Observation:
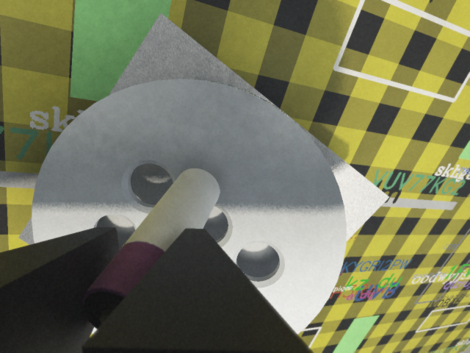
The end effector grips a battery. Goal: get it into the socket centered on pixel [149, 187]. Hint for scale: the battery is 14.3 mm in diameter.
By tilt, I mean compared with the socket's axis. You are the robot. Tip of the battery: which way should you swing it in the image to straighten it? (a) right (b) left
b
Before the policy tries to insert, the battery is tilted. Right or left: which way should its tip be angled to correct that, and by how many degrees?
Left, 11 degrees
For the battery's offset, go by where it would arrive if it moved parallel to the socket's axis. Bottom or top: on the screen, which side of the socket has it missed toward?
top
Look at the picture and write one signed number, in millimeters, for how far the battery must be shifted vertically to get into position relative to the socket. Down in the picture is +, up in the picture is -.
+1 mm
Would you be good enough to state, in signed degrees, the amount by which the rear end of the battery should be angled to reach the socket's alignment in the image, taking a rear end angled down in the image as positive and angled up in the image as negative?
-12°
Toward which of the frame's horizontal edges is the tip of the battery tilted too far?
Toward the top edge
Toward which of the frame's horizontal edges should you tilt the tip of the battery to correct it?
Toward the bottom edge
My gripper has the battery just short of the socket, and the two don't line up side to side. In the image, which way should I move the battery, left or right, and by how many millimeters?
Left, 17 mm
